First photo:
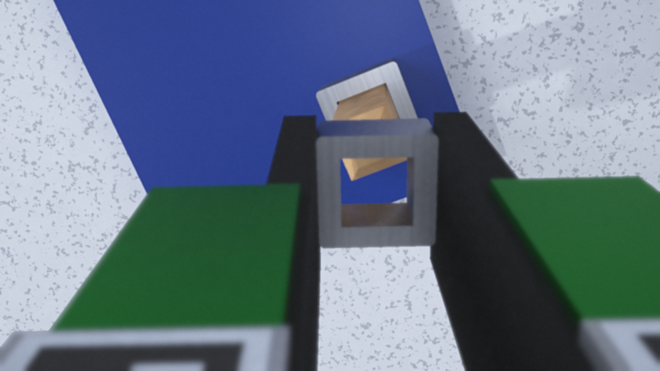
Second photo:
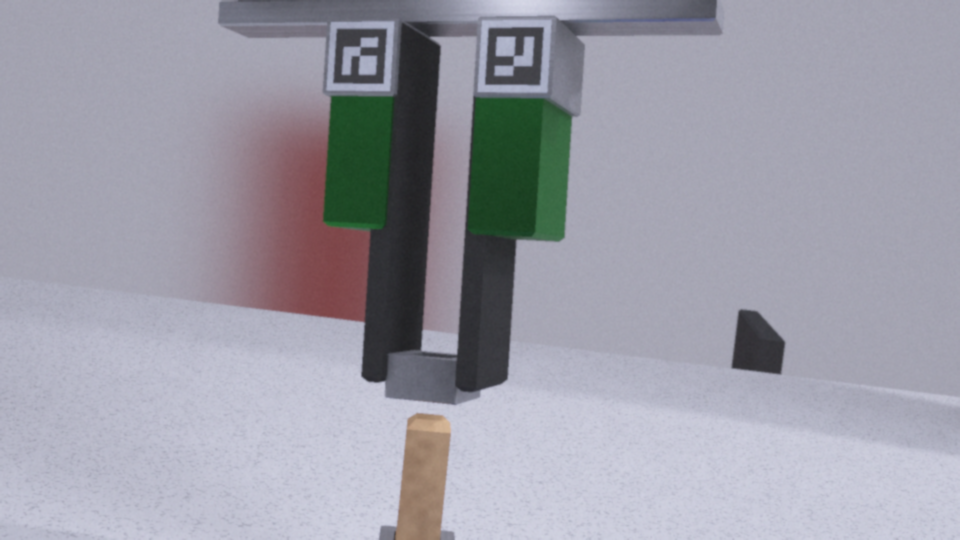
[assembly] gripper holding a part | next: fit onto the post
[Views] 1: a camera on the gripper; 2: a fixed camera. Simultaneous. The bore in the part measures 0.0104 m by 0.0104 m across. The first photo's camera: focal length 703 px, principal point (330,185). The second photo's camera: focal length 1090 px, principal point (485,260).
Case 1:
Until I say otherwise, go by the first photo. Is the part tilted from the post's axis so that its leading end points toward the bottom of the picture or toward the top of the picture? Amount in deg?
up, 4°

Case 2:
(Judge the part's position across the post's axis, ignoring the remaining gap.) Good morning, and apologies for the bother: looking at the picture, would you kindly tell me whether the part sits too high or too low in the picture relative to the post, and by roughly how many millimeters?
Too low, by 3.4 mm

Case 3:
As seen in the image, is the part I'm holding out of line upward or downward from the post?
downward

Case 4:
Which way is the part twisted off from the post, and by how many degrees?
Clockwise, 21°

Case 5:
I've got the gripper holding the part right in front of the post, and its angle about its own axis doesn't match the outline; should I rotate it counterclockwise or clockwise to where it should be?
Rotate it 21° counterclockwise.

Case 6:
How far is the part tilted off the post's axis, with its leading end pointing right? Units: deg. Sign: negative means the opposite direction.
-4

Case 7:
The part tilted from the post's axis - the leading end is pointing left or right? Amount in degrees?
left, 4°

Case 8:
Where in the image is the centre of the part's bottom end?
(373,172)

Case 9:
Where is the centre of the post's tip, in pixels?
(368,146)

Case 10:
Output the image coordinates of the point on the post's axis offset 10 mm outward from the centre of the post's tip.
(366,160)

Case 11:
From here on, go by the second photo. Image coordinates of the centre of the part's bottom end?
(433,397)

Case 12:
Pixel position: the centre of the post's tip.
(429,416)

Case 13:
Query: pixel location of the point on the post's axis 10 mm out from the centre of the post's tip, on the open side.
(434,371)

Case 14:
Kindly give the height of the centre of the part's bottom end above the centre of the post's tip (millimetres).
3.5 mm

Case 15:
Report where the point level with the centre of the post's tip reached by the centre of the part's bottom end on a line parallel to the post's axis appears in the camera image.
(431,413)

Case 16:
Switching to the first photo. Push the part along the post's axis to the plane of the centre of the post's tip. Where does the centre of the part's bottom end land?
(373,166)

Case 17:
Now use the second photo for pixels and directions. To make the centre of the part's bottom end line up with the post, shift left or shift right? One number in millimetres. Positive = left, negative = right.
0.3
